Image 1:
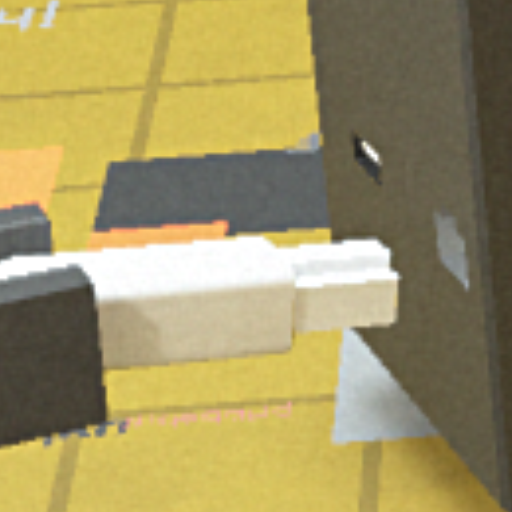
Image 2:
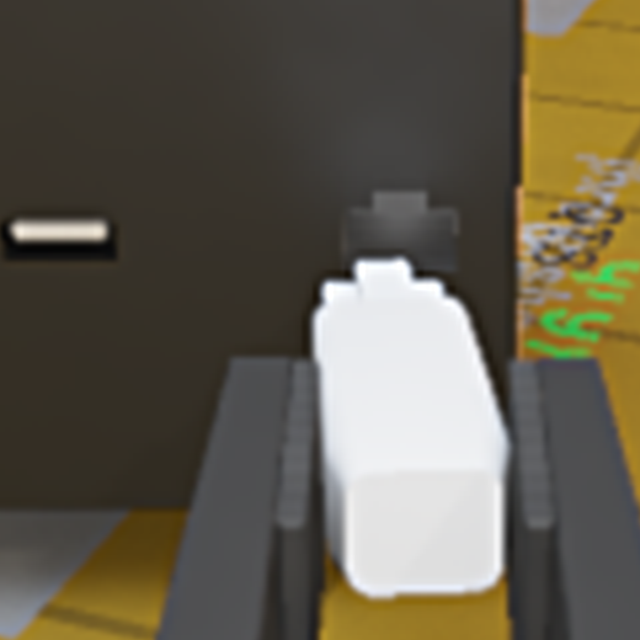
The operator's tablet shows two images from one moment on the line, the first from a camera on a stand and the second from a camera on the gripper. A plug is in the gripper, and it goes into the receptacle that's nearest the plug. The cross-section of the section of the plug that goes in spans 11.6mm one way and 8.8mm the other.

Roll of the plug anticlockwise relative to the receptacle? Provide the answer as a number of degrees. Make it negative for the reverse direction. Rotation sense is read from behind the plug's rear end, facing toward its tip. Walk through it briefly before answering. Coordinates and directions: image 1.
Across its tip, its midline runs from (379, 315) to (383, 254)
Matched to the receptacle, that would run from (379, 315) to (383, 254)
So it's rolled about 0°
Answer: 0
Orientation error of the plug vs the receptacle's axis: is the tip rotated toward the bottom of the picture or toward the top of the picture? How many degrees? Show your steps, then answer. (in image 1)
Tip at (381, 285)
30 mm back along its center line: (170, 304)
If it were straight, that would be at (166, 333)
The difference has a component of 27.1 px toward the top of the picture
At about 7.59 px/mm, that's 27.1 / 7.59 = 3.6 mm
Its rear end leans asin(3.6 / 30) = 7° that way, so its tip points toward the bottom of the picture
Answer: 7° down
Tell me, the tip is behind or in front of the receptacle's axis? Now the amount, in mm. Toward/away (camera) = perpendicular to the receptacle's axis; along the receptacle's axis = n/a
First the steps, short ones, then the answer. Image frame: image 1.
Image 1: tip at (381, 285), receptacle at (451, 249)
Image 2: tip at (381, 313), receptacle at (399, 241)
Let g be the gap along the axis, d the offset away from image 1's camera, and s the offset downward in image 1
s ≈ 2.6 mm
In image 1 it looks 10.2 mm out along the axis: 0.96 g + 0.27 d = 10.2
In image 2 it looks -1.8 mm across the axis (right is positive): -0.9 d + 0.44 s = -1.8
Solving: g = 9.7 mm, d = 3.3 mm
Answer: 3.3 mm behind
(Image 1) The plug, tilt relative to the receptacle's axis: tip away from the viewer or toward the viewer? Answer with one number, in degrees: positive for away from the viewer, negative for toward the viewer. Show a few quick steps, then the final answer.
If it were straight, the plug would be seen about 75° from end-on
It's seen about 68° from end-on
Its rear end leans 75 - 68 = 7° toward the viewer, so its tip points away from the viewer
Answer: 7
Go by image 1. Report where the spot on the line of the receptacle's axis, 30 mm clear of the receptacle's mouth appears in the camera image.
(238, 297)
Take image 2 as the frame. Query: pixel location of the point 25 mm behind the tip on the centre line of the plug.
(397, 395)
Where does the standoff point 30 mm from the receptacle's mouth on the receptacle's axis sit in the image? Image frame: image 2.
(397, 376)
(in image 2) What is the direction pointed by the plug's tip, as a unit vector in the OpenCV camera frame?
[-0.07, -0.31, 0.95]
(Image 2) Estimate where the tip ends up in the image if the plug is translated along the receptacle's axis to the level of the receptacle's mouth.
(383, 272)
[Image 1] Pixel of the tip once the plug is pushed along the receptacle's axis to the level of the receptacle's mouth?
(449, 269)
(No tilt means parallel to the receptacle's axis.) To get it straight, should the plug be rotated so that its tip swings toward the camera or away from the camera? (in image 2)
Toward the camera
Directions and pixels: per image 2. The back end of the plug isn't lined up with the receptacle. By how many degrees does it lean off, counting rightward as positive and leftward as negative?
+4°
